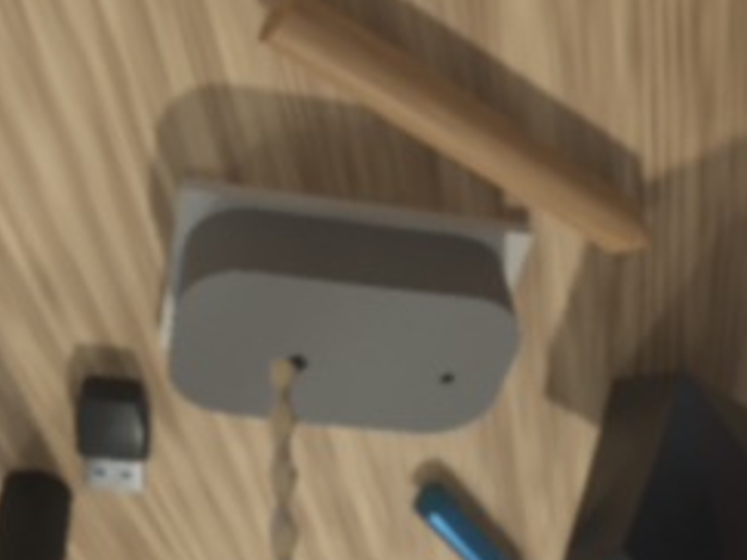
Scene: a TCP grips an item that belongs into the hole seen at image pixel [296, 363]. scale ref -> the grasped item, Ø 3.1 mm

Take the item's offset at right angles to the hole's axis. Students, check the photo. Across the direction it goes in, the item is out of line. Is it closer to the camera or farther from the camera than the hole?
Closer

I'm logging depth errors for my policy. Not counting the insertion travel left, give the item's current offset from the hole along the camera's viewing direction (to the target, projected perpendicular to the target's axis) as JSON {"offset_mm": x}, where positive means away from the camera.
{"offset_mm": -27.9}

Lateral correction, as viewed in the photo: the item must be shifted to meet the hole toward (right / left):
Right
